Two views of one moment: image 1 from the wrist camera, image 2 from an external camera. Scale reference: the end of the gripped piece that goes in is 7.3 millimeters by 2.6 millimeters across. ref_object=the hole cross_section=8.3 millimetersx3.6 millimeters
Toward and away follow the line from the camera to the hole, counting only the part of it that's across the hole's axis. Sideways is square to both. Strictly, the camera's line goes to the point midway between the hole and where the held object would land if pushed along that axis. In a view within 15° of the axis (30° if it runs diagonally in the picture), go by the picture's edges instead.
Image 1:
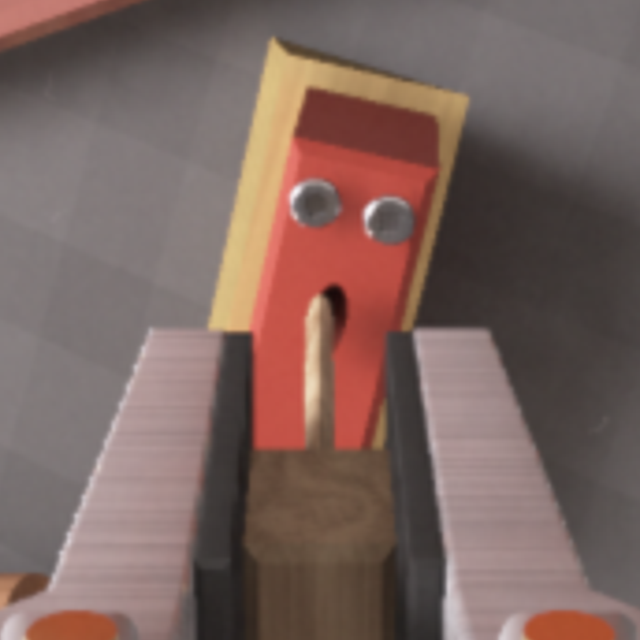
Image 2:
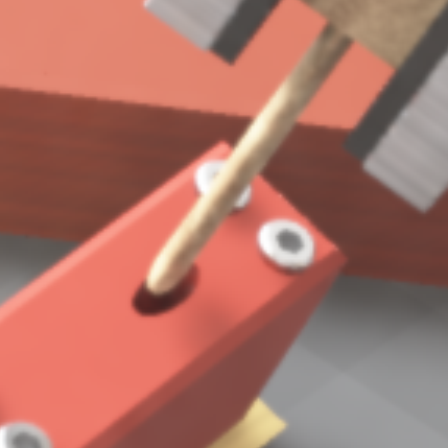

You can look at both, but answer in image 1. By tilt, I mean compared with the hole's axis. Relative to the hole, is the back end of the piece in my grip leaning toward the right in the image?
Yes

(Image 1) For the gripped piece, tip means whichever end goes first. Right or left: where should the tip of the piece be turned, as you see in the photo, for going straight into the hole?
right

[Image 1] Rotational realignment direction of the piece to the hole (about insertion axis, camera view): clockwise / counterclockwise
clockwise

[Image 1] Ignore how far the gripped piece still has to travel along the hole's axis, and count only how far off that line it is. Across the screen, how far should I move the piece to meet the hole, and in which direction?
0.7 mm to the right

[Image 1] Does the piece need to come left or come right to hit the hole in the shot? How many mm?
Right, 0.7 mm
